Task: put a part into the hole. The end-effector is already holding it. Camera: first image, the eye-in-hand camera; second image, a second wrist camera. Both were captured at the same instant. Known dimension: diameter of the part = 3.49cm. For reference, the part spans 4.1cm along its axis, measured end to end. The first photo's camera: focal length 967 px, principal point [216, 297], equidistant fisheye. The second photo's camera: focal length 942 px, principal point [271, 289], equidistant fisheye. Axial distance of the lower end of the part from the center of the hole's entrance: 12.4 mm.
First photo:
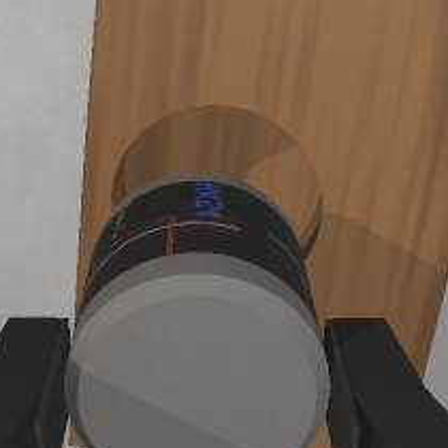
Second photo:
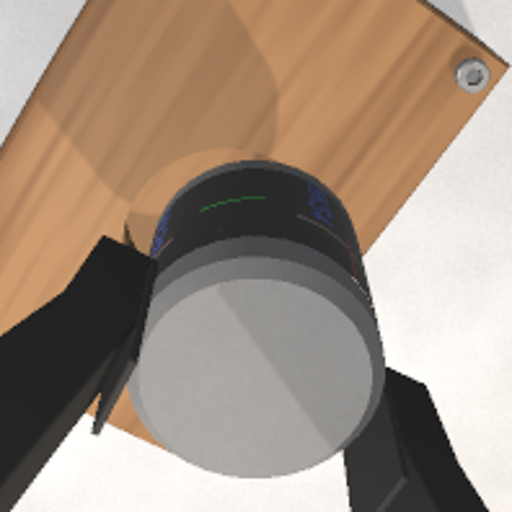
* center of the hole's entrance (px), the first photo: [216, 207]
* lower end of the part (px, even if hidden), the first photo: [197, 267]
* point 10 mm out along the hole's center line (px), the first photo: [211, 229]
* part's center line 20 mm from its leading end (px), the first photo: [197, 324]
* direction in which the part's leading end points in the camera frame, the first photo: [-0.02, -0.45, 0.89]
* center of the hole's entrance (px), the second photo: [224, 243]
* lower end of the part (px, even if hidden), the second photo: [255, 253]
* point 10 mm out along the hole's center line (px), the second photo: [227, 269]
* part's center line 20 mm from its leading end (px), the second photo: [255, 307]
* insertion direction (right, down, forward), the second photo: [-0.10, -0.49, 0.87]
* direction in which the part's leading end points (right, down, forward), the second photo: [-0.02, -0.45, 0.89]
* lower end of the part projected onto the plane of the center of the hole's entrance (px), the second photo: [249, 221]
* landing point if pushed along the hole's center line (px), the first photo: [204, 237]

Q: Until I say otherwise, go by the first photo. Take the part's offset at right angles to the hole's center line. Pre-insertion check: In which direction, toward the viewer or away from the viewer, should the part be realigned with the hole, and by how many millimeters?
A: Toward the viewer, 6 mm

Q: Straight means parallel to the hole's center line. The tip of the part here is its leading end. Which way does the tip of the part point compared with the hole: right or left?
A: Left

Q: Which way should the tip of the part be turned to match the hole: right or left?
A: Right
